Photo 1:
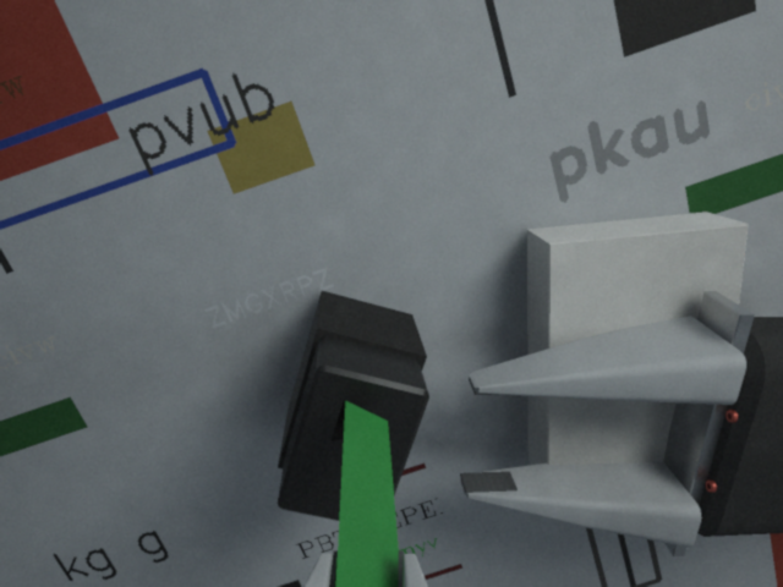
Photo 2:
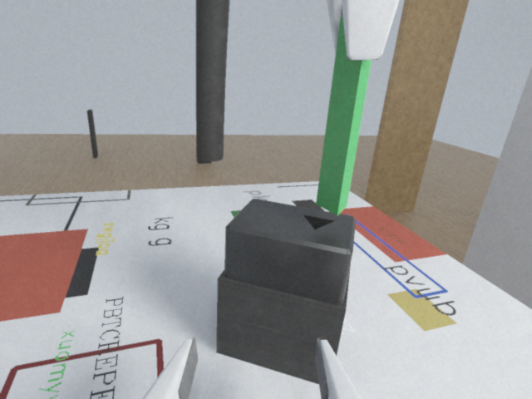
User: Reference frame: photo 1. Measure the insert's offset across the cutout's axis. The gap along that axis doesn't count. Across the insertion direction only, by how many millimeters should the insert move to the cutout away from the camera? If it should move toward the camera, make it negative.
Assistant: +5.7 mm
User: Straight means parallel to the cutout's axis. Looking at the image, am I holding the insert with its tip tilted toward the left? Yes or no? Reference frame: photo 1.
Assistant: No
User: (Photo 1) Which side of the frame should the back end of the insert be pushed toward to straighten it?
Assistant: Right
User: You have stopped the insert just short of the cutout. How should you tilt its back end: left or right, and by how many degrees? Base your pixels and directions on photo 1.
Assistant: Right, 2°
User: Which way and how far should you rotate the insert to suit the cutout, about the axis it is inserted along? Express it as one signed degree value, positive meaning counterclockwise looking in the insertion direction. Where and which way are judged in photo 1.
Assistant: -17°
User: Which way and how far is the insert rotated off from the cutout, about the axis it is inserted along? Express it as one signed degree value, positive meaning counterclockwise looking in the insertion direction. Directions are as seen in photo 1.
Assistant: +17°
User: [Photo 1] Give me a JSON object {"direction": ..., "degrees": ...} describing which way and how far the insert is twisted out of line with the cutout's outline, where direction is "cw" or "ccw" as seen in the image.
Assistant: {"direction": "ccw", "degrees": 17}
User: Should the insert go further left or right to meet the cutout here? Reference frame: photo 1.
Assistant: left
